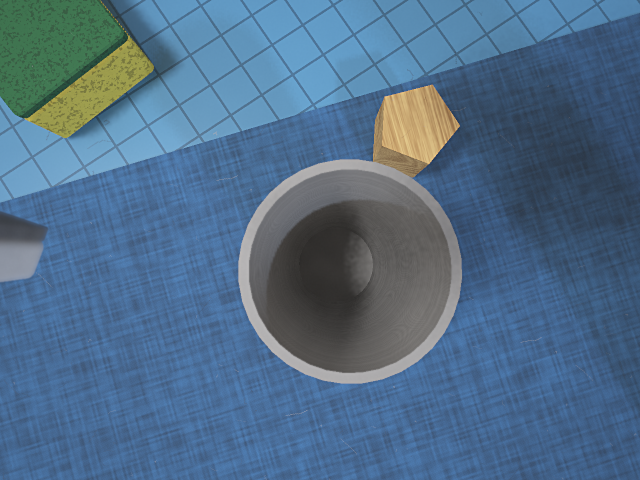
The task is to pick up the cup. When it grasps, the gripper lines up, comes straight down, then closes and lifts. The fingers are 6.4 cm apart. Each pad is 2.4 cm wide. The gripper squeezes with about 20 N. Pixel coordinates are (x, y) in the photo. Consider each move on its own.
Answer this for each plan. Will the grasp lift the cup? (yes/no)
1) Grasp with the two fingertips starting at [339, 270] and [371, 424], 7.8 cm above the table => yes
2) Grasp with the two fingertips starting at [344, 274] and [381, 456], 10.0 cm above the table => yes
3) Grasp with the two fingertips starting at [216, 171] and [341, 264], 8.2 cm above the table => yes
